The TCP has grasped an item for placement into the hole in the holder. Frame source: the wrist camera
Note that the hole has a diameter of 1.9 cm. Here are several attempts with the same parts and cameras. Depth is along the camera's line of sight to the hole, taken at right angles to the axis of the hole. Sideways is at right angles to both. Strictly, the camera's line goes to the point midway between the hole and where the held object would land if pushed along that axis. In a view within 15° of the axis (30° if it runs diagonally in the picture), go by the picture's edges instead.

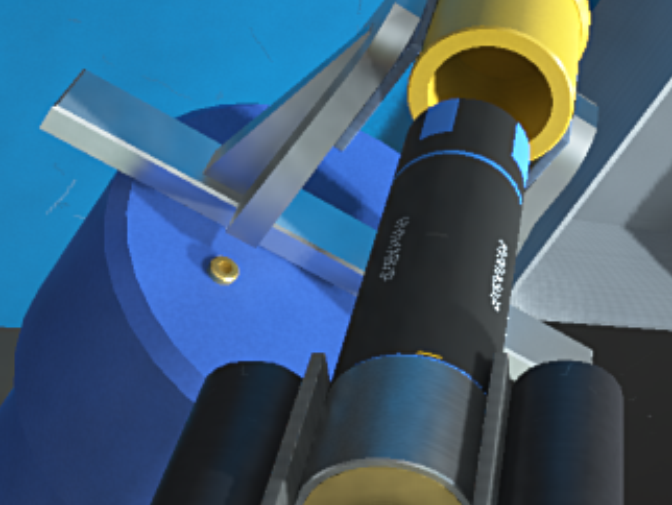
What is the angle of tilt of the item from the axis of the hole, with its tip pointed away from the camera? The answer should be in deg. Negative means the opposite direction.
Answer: 0
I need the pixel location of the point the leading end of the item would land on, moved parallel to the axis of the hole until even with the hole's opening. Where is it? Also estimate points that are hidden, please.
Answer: (473, 121)

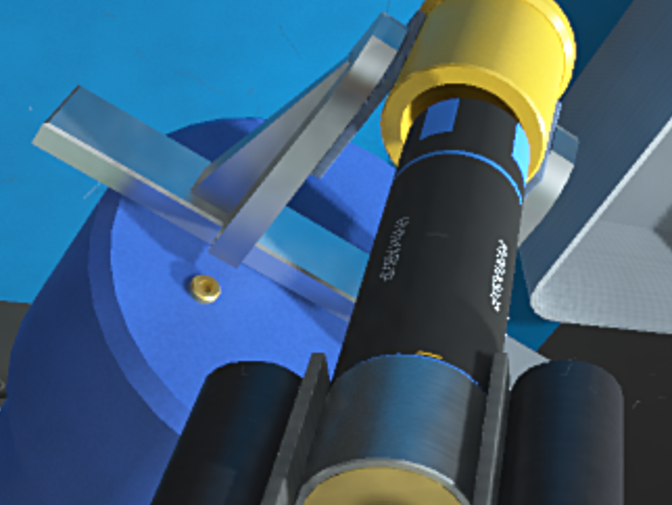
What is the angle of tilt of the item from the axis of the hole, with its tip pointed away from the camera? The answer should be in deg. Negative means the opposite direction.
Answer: 2
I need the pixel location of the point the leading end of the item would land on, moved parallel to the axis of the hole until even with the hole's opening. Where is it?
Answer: (473, 131)

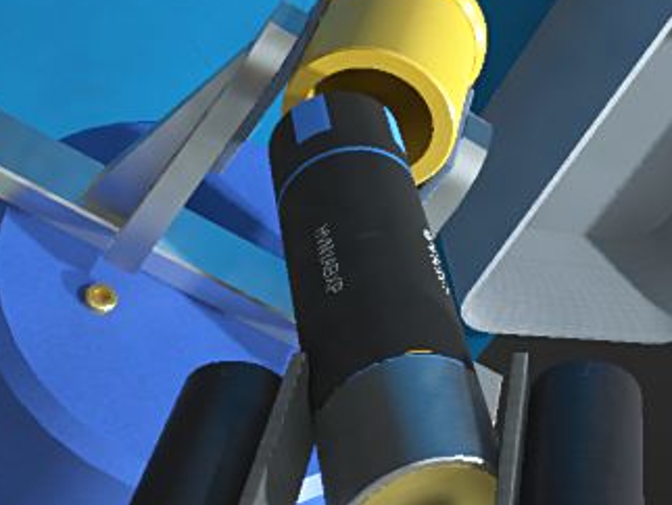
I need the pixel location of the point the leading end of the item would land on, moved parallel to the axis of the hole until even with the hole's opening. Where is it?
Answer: (338, 131)

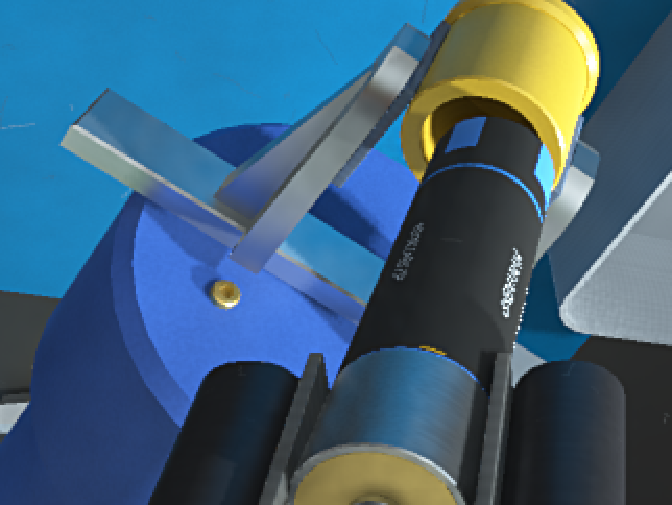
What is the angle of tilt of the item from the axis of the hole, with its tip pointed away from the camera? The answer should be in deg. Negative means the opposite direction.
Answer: 5
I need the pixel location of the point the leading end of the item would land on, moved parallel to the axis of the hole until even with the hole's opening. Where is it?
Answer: (497, 156)

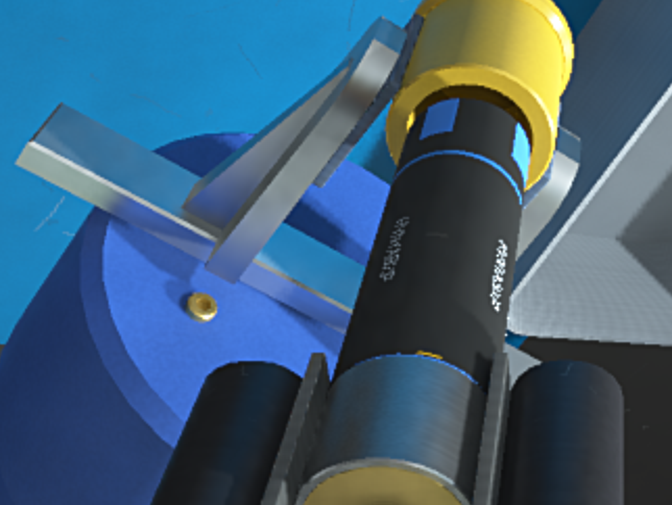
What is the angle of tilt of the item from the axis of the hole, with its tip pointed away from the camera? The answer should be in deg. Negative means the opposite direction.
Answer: 0
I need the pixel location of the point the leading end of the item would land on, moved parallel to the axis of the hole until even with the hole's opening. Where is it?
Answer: (470, 138)

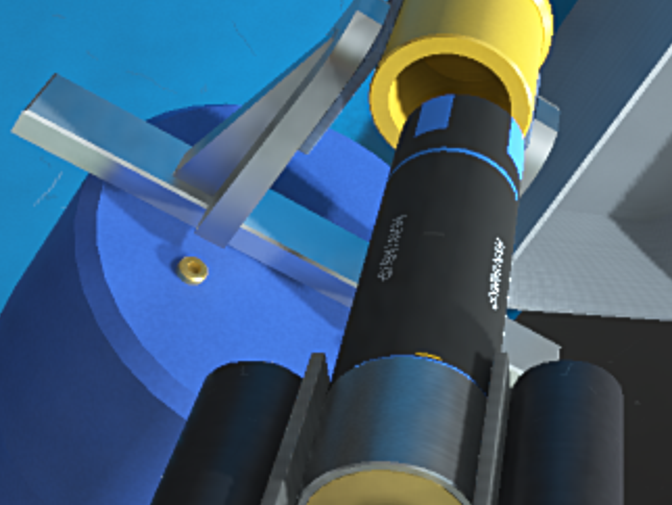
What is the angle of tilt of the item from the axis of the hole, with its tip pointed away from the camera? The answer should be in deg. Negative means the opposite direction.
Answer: 0
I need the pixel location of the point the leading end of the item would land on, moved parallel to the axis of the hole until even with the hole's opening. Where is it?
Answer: (470, 106)

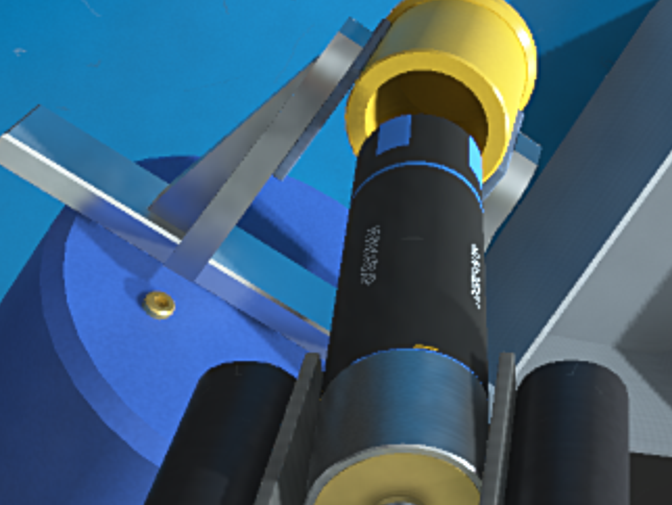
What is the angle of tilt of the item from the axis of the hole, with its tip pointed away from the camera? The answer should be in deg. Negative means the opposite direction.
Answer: 0
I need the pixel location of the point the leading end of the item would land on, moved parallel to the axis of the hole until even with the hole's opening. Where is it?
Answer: (428, 144)
